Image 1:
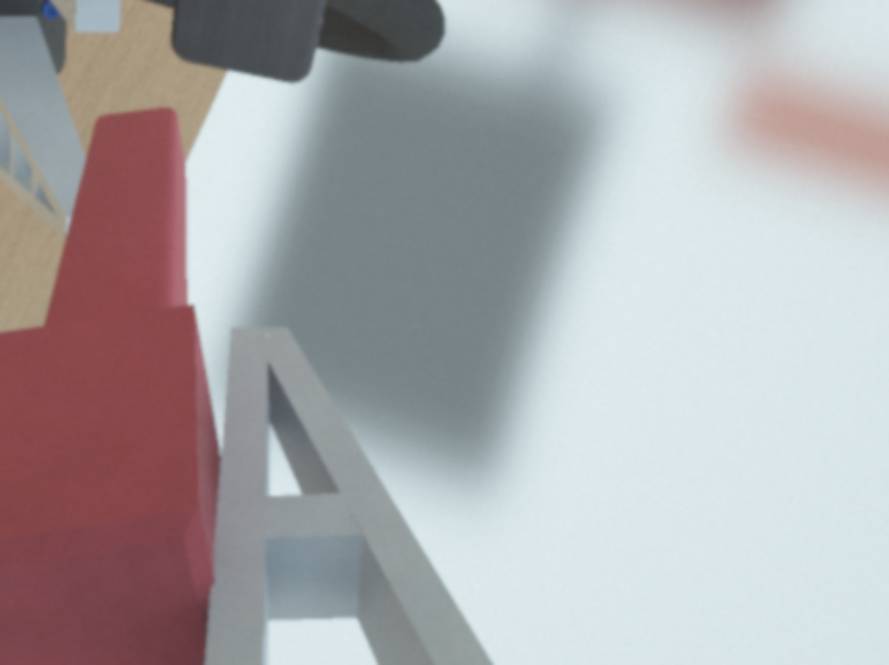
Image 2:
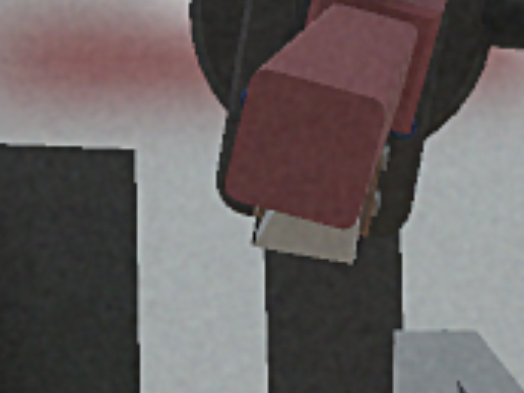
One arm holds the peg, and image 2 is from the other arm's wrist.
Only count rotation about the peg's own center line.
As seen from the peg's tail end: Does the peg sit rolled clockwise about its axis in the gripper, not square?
No
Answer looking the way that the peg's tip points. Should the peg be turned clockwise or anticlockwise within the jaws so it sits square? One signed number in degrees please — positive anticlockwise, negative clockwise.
-5
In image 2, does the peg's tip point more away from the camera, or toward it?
Toward
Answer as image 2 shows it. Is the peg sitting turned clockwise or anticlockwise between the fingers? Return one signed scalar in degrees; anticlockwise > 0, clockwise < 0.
-5
